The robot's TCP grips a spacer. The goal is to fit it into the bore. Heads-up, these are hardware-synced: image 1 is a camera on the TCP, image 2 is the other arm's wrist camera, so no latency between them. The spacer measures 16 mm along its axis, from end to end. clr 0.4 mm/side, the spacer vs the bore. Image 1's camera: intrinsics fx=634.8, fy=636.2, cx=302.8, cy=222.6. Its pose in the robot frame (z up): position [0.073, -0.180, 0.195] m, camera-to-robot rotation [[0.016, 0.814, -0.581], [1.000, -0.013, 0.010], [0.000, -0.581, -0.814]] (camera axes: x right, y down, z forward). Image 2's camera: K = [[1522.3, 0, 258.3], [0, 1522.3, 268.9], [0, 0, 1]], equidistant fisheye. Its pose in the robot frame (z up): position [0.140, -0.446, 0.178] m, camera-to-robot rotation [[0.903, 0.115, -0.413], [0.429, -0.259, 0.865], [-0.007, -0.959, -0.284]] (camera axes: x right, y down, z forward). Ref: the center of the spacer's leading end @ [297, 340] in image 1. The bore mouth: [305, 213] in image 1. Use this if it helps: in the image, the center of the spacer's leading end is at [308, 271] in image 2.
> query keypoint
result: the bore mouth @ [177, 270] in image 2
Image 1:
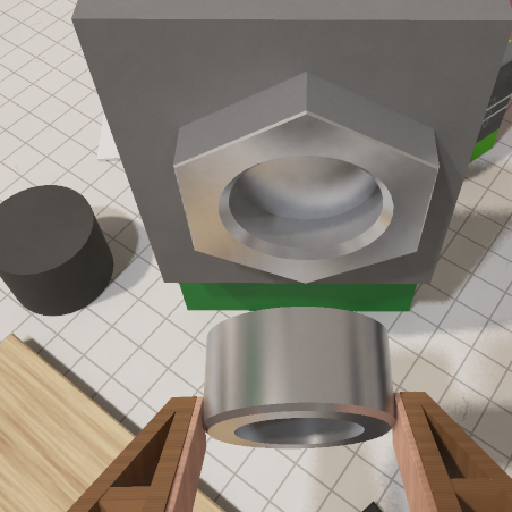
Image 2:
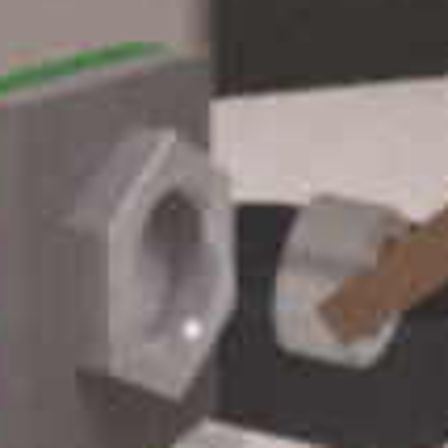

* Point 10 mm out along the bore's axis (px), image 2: [219, 276]
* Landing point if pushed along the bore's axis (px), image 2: [173, 252]
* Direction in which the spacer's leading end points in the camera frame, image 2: [-0.90, -0.22, 0.37]
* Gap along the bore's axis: 31 mm
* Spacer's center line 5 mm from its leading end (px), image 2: [332, 276]
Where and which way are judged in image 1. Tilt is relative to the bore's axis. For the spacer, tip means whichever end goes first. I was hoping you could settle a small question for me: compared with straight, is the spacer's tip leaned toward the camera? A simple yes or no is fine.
Yes
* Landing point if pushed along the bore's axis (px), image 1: [299, 201]
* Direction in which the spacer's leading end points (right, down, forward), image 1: [-0.02, -0.87, 0.49]
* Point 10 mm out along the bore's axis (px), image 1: [305, 253]
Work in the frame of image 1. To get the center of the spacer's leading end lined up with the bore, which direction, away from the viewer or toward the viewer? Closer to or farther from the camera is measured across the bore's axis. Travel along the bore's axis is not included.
Away
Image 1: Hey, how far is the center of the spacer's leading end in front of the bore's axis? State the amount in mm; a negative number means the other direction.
4
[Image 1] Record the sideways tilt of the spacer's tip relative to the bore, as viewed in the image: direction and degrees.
Left, 2°
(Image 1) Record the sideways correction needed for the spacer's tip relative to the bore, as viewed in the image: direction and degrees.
Right, 2°
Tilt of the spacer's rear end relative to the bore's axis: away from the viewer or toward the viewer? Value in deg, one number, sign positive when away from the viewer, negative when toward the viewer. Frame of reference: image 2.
4
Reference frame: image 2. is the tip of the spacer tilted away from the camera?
no
